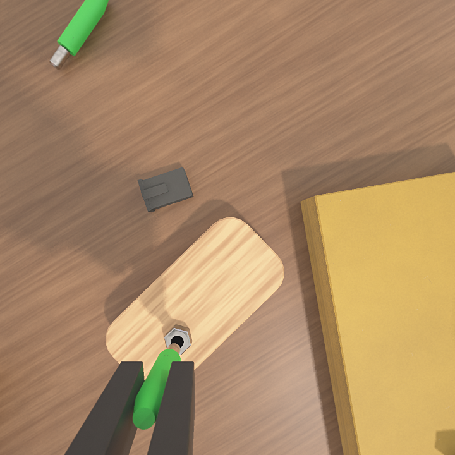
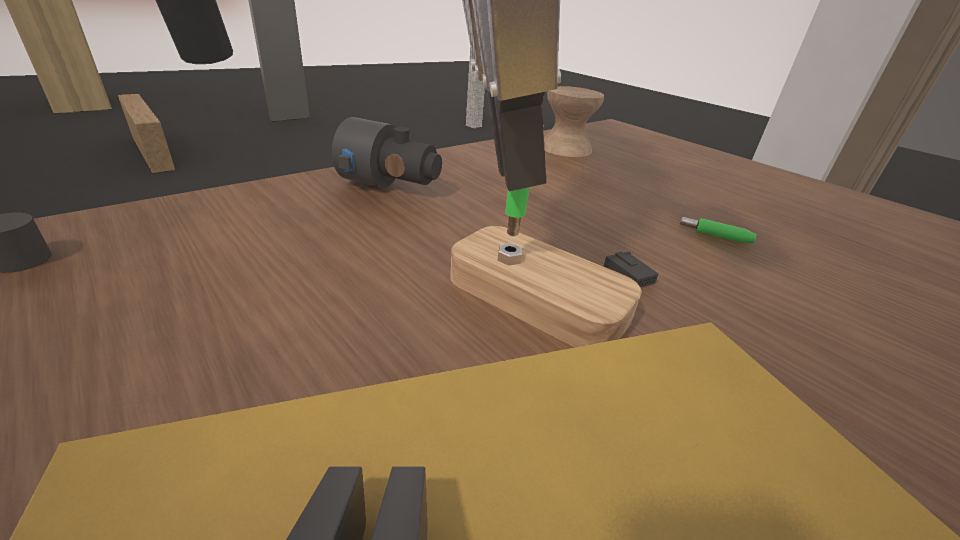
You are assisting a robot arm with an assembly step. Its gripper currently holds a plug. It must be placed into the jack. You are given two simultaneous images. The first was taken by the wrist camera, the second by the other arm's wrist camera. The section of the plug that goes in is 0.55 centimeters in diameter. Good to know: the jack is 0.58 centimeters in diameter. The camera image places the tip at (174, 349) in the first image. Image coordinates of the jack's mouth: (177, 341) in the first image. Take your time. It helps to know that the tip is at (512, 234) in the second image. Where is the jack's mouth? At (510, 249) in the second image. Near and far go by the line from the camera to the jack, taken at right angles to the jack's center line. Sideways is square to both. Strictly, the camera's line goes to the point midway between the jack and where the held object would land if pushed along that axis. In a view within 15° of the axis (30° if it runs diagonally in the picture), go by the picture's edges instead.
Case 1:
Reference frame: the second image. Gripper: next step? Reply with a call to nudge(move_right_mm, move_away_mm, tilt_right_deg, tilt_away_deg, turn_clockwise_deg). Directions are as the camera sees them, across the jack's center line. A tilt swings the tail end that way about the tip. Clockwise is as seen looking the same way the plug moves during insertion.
nudge(0.0, 0.0, 0, 0, 0)
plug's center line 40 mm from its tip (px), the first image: (148, 407)
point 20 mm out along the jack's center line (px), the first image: (168, 362)
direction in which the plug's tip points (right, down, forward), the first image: [0.00, 0.00, 1.00]
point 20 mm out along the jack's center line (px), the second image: (515, 210)
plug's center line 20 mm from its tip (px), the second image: (517, 194)
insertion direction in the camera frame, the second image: [-0.08, 0.84, 0.54]
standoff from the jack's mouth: 7.8 mm
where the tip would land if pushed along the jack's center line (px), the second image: (510, 249)
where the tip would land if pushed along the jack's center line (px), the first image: (177, 341)
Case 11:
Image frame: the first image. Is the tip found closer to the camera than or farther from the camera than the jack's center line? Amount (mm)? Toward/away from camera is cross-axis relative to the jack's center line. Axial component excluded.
0.0 mm
